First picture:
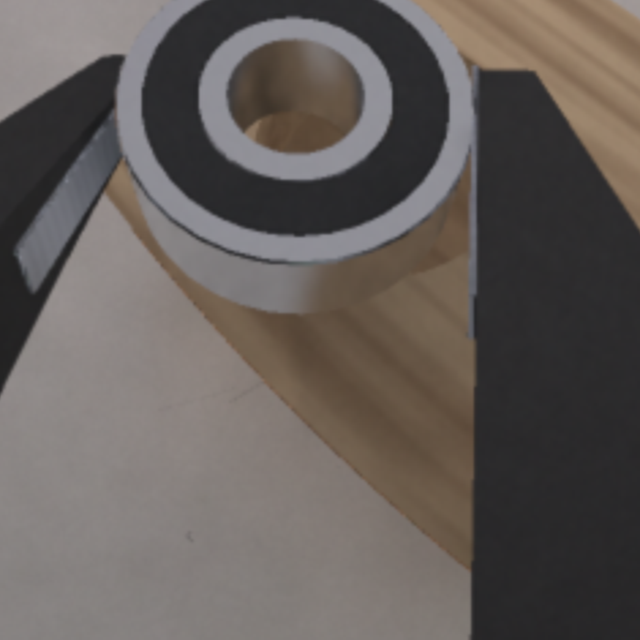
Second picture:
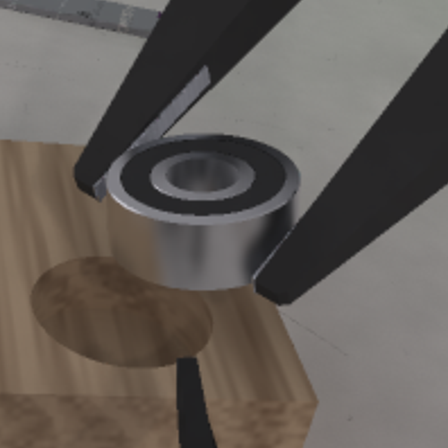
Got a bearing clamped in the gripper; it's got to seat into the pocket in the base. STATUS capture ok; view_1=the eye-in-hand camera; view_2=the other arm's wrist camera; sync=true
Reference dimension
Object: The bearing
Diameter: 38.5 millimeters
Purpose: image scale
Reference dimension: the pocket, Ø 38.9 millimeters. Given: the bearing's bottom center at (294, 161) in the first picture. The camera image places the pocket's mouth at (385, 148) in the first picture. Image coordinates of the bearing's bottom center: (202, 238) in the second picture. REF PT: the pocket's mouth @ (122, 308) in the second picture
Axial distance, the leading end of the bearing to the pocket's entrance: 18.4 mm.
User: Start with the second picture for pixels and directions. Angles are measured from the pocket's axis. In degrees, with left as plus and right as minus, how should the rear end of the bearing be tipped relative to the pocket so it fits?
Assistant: -12°
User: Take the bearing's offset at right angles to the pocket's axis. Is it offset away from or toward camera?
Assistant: Away
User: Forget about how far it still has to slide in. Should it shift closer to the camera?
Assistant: Yes
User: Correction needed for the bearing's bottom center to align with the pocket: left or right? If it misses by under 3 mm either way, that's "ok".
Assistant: left
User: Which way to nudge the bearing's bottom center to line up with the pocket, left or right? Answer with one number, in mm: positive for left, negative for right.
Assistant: +13
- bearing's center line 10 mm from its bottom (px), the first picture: (295, 117)
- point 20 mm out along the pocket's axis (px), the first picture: (371, 80)
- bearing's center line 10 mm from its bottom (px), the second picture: (202, 195)
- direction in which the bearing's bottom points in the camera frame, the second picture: [0.05, 0.86, 0.51]
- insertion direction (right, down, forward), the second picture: [-0.16, 0.84, 0.53]
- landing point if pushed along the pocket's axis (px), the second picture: (184, 309)
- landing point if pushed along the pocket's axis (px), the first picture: (318, 214)
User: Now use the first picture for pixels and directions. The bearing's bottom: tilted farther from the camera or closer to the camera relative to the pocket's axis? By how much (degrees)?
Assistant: 2° closer
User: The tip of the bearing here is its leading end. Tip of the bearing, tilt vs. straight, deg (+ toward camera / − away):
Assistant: 2°
